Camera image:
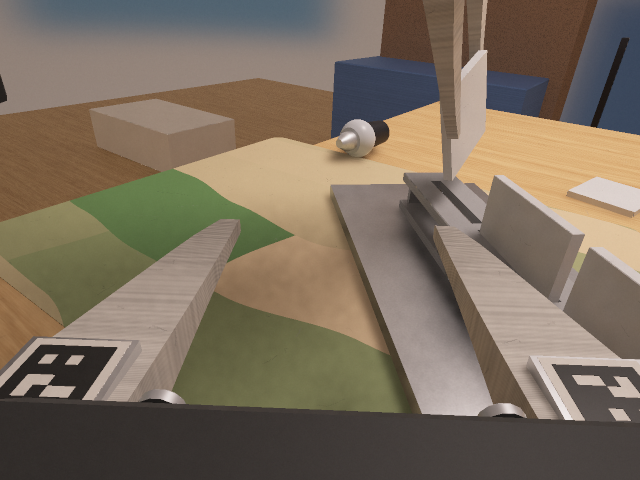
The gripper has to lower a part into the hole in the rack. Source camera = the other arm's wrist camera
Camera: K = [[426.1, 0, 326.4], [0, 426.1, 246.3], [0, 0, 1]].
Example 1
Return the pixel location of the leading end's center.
(465, 154)

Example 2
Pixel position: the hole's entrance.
(454, 200)

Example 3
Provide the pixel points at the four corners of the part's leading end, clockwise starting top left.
(477, 130), (485, 131), (452, 181), (443, 180)

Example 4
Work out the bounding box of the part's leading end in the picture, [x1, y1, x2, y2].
[443, 130, 485, 181]

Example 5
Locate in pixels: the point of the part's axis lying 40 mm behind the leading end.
(464, 71)

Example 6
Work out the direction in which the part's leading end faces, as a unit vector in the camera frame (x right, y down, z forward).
[0.22, 0.74, 0.63]

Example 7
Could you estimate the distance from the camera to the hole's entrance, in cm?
21.1 cm

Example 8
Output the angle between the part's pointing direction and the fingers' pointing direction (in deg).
0 degrees

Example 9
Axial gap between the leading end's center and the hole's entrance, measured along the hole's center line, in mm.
17.2 mm

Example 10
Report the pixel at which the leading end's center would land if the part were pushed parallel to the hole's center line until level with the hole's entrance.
(458, 187)

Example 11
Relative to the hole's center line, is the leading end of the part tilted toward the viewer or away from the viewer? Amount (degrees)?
Away, 15 degrees

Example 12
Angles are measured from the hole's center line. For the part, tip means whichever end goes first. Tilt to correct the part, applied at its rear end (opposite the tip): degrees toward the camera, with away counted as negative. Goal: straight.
-15°

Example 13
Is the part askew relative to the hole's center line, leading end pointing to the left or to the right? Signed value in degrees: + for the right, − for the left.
+11

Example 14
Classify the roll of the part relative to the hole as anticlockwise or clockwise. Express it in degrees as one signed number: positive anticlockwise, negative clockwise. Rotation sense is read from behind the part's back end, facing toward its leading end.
-42

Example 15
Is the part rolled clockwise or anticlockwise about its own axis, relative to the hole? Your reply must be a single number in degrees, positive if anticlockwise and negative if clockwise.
-42

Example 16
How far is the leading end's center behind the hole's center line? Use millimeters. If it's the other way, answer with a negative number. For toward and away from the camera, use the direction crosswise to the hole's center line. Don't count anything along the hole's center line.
+17.6

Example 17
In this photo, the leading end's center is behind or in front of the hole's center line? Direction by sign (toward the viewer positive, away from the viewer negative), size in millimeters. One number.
-17.6

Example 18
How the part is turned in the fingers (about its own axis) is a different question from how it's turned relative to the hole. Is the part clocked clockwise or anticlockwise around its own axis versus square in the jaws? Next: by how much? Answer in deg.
Clockwise, 9 degrees
